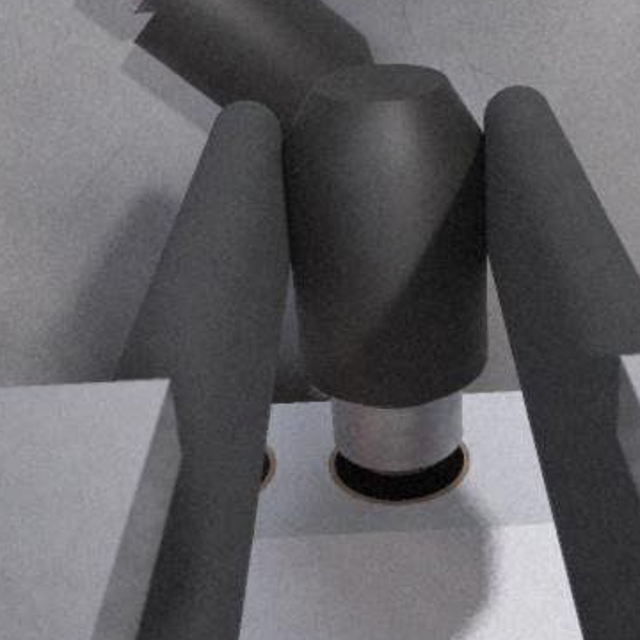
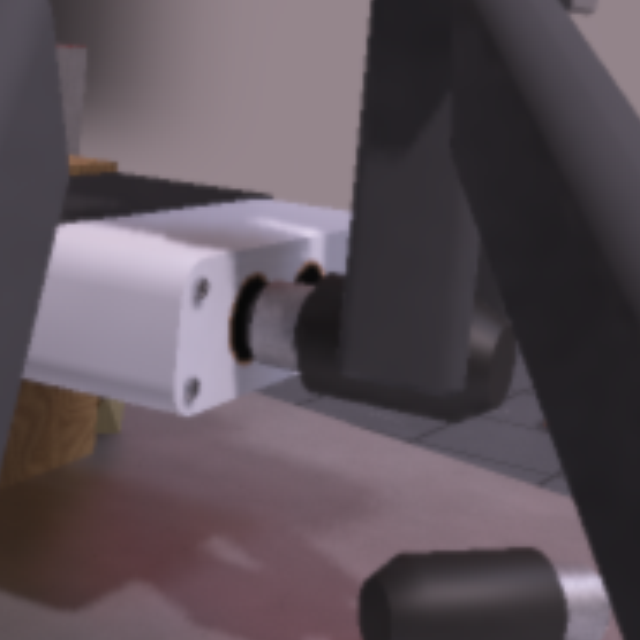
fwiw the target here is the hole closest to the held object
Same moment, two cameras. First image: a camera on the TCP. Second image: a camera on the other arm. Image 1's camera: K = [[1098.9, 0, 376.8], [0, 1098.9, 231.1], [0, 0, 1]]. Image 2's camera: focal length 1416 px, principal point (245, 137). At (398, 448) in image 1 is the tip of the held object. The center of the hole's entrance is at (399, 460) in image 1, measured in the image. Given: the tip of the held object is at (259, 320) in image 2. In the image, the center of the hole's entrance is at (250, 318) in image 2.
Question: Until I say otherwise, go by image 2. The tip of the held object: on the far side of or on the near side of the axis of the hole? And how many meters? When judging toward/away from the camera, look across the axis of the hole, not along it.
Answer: 0.0001 m to the near side
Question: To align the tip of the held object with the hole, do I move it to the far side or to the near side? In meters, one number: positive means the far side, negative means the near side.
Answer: 0.0001
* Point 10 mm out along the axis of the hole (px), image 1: (395, 395)
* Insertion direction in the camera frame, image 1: [0.05, 0.91, 0.40]
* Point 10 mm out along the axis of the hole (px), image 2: (296, 327)
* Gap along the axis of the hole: 0.0020 m
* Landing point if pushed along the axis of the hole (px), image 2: (250, 318)
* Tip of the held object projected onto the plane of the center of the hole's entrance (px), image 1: (399, 460)
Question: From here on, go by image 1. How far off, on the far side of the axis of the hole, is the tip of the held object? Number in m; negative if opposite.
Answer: -0.0001
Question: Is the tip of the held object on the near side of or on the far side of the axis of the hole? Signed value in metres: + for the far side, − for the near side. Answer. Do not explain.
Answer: -0.0001
